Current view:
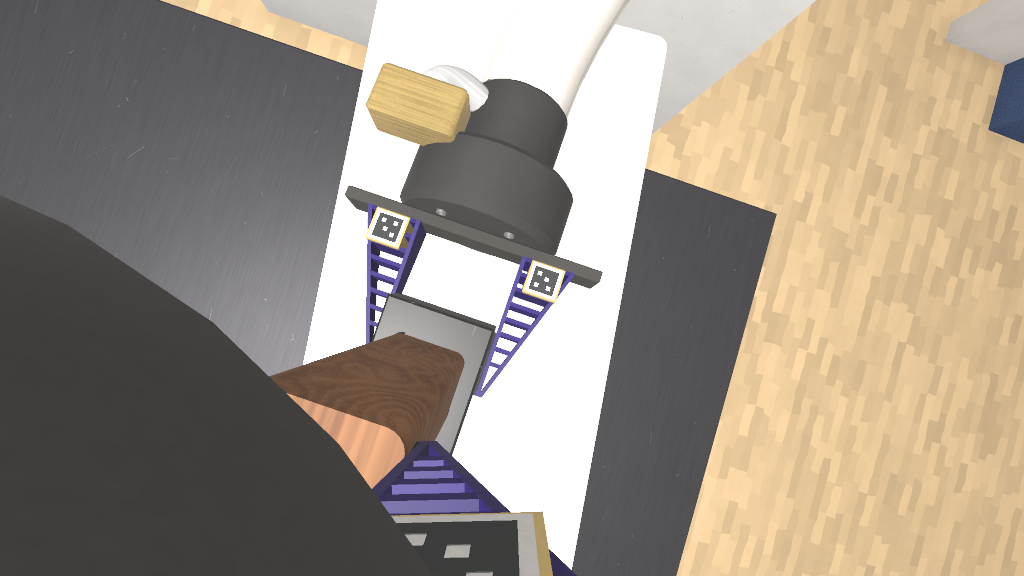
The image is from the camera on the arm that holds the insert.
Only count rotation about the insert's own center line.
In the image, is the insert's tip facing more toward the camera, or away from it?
away
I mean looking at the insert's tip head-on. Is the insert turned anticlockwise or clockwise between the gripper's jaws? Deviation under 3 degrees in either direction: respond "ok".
anticlockwise
